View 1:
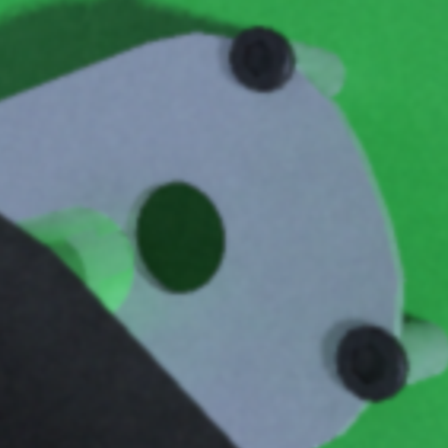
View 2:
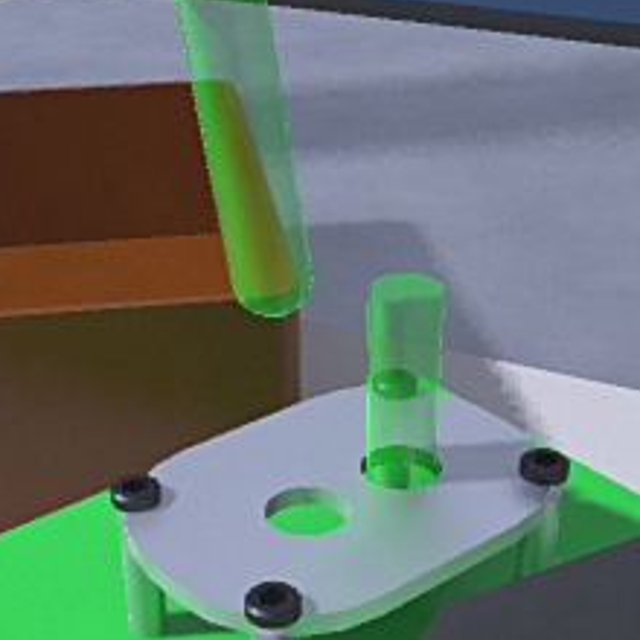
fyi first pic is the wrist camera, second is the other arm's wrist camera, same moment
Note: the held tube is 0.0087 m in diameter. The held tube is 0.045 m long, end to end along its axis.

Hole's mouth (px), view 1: [174, 236]
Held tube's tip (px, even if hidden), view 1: [94, 259]
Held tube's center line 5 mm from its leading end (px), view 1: [77, 265]
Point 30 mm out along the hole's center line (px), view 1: [47, 241]
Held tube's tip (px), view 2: [278, 312]
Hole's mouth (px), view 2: [306, 510]
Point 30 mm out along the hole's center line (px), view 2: [303, 281]
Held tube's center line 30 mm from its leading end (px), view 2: [227, 36]
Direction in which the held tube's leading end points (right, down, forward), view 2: [0.16, 0.86, 0.49]
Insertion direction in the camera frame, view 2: [0.02, 0.86, 0.51]
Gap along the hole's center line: 26 mm
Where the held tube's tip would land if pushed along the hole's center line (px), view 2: [283, 508]
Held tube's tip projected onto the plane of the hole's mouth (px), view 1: [200, 252]
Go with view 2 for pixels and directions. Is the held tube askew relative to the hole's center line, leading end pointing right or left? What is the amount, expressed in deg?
Right, 8°
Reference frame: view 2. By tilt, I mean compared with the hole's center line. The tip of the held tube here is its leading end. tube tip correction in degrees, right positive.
-8
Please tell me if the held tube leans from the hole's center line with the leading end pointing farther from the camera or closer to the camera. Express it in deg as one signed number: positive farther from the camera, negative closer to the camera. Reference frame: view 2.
-1
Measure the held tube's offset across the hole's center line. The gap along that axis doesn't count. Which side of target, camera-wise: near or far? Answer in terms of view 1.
Near.
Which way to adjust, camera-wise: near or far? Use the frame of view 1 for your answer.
Far.
